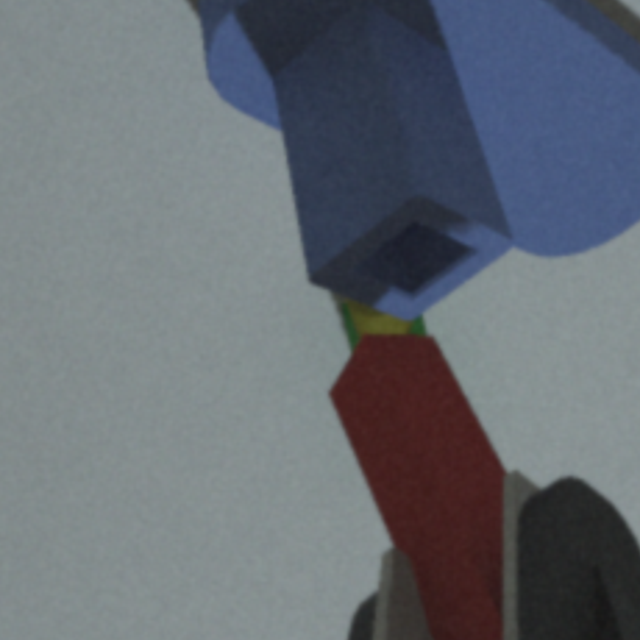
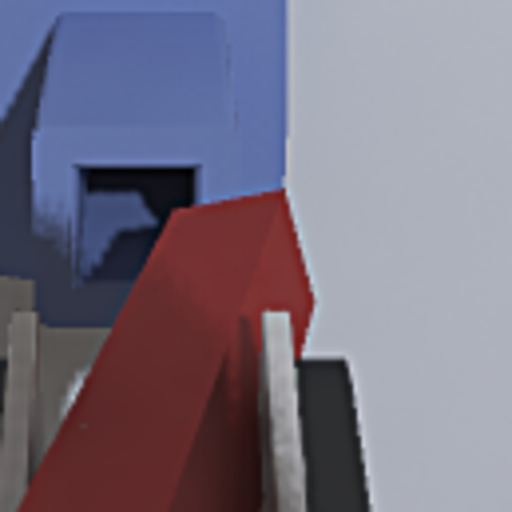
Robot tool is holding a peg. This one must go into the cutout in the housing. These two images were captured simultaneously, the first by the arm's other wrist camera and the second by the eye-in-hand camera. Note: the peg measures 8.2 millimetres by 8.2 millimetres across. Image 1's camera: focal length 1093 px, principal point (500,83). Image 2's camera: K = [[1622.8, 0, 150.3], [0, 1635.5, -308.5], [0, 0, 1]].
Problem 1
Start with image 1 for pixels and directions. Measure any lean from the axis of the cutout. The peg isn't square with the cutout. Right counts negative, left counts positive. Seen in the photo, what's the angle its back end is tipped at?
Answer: -11°

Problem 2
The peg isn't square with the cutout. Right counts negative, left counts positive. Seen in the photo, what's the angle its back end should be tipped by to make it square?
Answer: 11°

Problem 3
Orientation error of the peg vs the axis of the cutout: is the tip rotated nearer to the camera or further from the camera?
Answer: further

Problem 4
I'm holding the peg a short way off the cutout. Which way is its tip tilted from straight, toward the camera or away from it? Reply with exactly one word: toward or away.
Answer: away

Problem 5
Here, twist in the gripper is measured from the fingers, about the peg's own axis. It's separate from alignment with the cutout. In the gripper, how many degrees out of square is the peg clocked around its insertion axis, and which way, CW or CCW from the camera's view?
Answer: 16° CCW

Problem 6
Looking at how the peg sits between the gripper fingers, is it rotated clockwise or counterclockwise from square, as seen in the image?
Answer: Counterclockwise

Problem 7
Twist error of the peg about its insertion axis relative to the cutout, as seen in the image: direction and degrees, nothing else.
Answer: counterclockwise 16°

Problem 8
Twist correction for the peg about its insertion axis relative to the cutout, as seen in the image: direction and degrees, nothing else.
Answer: clockwise 16°

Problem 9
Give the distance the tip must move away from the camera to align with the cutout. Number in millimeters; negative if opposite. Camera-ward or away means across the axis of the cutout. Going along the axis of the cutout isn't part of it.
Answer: -5
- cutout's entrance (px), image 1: (413,262)
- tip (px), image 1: (381,363)
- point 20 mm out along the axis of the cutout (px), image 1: (461,447)
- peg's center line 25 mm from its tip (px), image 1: (491,591)
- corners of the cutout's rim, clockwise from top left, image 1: (351,272), (415,223), (474,251), (412,297)
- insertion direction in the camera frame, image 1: [-0.26, -0.70, 0.66]
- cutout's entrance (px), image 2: (136,227)
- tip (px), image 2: (244,255)
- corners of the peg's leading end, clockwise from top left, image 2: (173,210), (284,188), (315,302), (204,321)
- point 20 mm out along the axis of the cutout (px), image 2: (134,368)
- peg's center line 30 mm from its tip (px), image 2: (153,489)
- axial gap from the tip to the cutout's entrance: 7 mm
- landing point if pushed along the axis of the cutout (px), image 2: (238,213)
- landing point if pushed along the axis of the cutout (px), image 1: (368,304)

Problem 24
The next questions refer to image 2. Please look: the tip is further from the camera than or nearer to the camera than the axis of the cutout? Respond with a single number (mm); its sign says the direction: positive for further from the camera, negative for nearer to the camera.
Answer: -1

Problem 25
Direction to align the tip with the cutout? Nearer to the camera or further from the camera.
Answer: further
